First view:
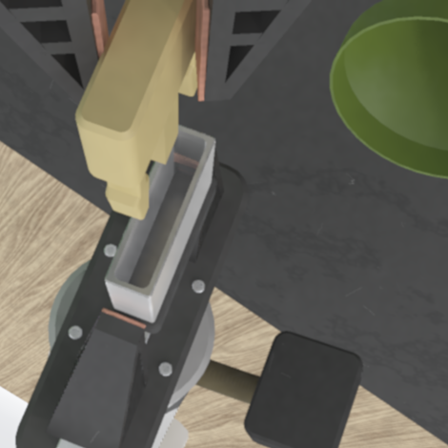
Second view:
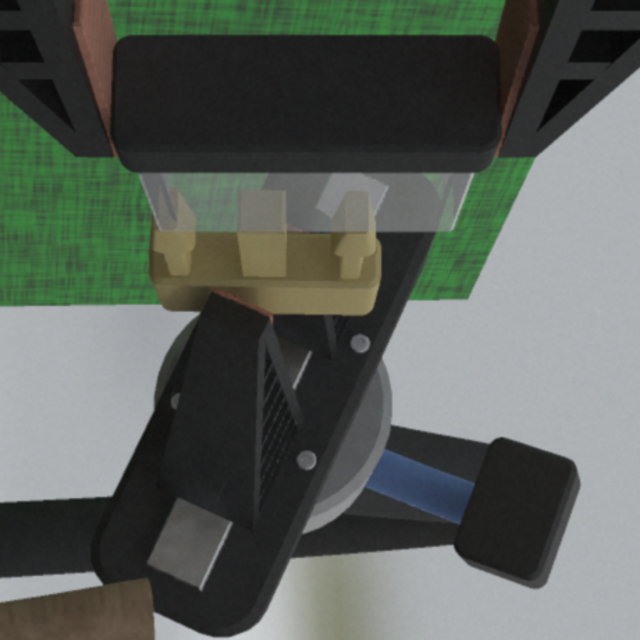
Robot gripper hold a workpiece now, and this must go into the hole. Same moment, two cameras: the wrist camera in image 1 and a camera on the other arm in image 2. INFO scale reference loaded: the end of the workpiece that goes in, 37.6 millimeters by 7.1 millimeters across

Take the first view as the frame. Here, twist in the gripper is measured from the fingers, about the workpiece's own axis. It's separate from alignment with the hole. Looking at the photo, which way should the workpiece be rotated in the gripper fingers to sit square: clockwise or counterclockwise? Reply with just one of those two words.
counterclockwise

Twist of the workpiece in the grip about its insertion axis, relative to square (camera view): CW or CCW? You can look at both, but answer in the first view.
CW

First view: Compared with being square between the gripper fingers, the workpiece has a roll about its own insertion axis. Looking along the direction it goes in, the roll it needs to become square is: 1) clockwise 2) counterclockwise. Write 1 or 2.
2

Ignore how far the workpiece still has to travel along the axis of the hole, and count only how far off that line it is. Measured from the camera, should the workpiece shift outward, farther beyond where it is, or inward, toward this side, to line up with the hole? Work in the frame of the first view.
Inward

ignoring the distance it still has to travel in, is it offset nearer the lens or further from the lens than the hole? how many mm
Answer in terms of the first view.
further from the lens, 8 mm
